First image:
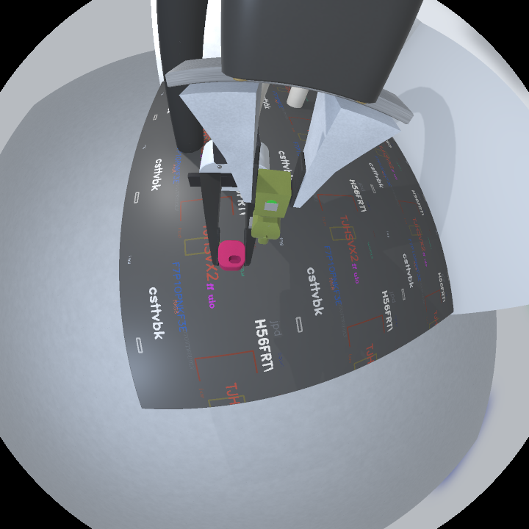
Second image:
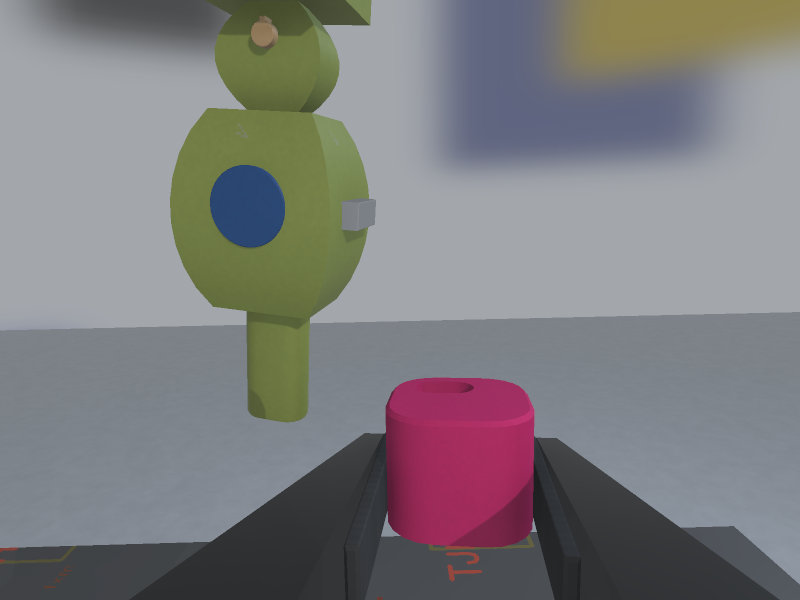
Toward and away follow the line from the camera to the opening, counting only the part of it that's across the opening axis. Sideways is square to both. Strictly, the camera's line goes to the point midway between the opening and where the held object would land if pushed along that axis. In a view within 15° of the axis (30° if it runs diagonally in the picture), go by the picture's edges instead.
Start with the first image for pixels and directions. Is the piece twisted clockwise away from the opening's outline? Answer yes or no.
Yes
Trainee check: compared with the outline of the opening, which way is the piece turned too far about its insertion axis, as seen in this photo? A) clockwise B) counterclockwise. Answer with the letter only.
A
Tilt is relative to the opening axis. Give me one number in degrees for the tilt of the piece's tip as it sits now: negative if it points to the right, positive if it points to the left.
-8°
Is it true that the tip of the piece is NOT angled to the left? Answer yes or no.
yes
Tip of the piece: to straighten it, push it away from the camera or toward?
Away
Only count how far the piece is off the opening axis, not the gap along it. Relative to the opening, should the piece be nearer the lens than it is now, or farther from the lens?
Nearer
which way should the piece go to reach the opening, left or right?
left
